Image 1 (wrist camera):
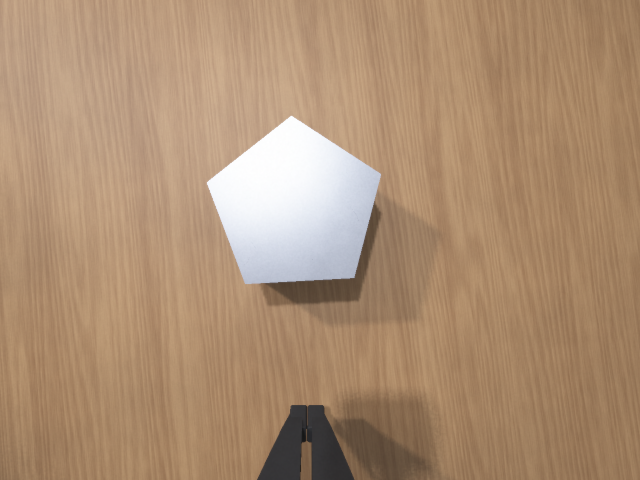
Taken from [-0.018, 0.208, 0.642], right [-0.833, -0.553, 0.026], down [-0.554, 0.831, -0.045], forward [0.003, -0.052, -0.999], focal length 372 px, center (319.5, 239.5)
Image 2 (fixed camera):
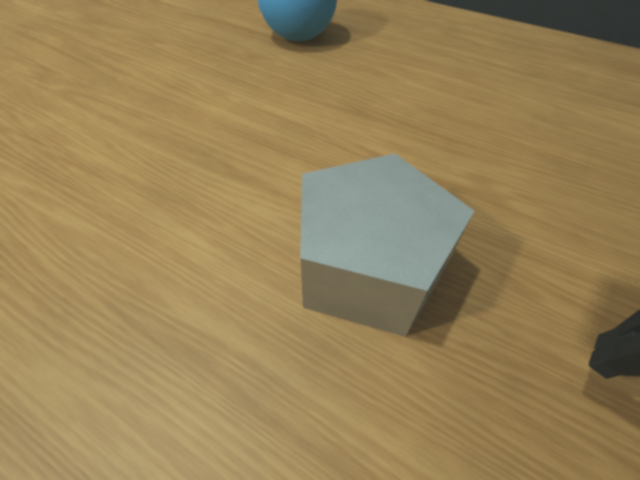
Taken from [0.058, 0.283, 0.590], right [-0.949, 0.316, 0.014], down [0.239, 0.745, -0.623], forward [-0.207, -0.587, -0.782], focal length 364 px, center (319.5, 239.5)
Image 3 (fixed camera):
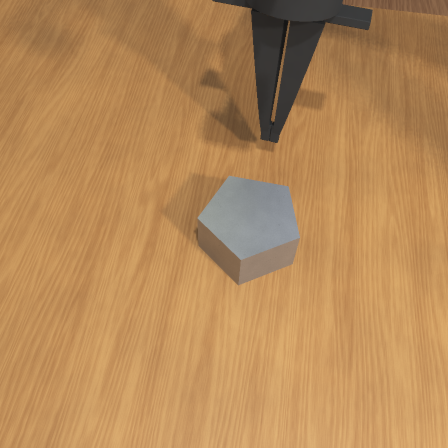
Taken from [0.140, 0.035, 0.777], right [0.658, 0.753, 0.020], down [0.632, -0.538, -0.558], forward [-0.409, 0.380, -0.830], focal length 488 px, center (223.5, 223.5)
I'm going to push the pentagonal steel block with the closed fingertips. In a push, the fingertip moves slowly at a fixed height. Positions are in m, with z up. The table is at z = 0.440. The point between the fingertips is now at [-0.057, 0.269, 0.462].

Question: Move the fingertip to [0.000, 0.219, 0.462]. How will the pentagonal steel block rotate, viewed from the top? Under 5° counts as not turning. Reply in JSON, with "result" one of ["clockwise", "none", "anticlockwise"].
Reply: {"result": "clockwise"}

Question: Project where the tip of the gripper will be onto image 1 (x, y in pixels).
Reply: [266, 254]

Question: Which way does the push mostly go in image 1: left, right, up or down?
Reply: up

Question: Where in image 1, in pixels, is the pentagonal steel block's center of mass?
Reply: [297, 211]
